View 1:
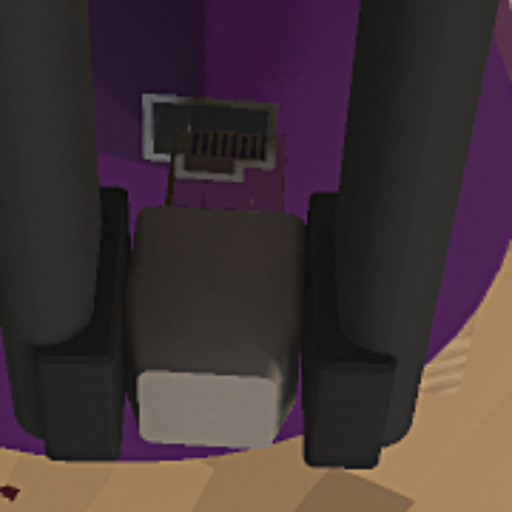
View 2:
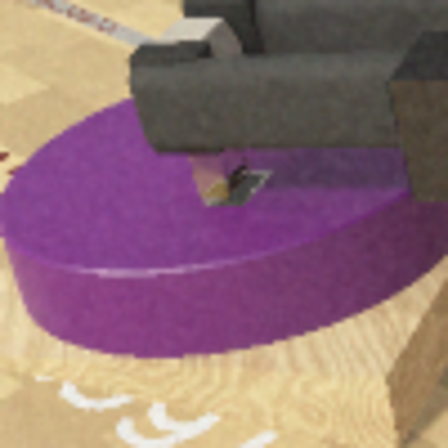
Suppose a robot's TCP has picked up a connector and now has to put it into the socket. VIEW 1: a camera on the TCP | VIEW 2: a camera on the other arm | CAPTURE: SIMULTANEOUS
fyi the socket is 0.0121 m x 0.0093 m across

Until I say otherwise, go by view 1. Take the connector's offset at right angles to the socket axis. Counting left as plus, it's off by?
-2.4 mm
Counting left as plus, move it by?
2.4 mm
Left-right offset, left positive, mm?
-2.4 mm
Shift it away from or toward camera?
Toward
